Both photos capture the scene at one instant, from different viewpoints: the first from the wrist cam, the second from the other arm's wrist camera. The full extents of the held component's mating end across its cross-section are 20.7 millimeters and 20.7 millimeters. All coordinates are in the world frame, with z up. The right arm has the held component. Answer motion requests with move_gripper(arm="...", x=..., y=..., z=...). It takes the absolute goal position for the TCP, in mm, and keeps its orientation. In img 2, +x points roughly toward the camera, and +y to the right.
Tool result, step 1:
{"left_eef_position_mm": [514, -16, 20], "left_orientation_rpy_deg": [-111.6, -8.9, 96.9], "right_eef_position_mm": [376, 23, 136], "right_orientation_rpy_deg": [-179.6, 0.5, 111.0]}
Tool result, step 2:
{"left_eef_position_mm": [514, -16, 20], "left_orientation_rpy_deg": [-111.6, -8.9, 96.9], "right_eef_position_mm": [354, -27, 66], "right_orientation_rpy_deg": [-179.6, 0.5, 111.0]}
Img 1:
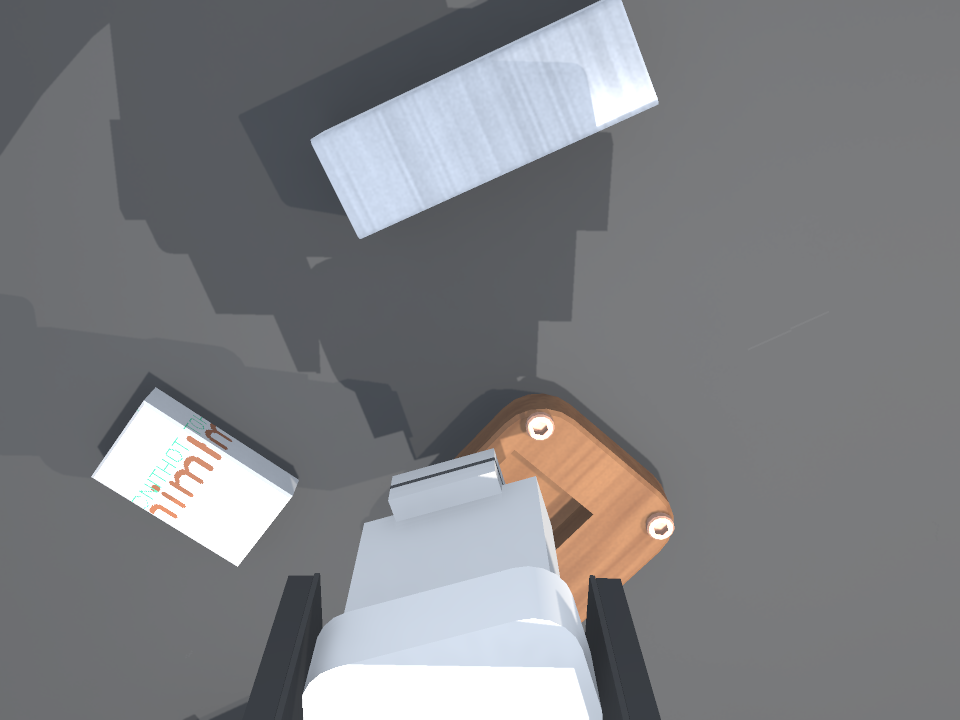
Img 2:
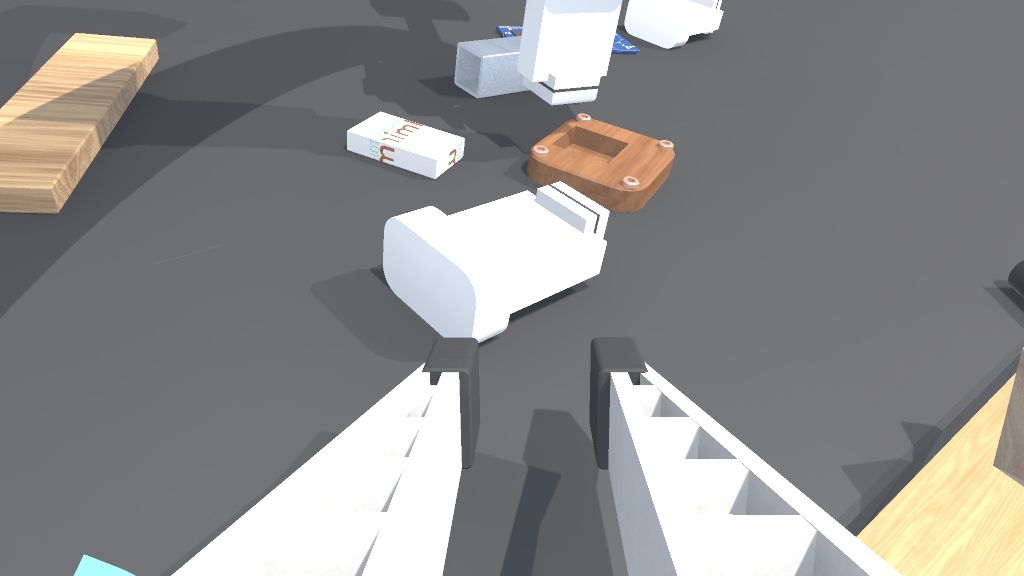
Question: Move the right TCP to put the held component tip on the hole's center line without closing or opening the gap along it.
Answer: move_gripper(arm="right", x=360, y=-11, z=66)
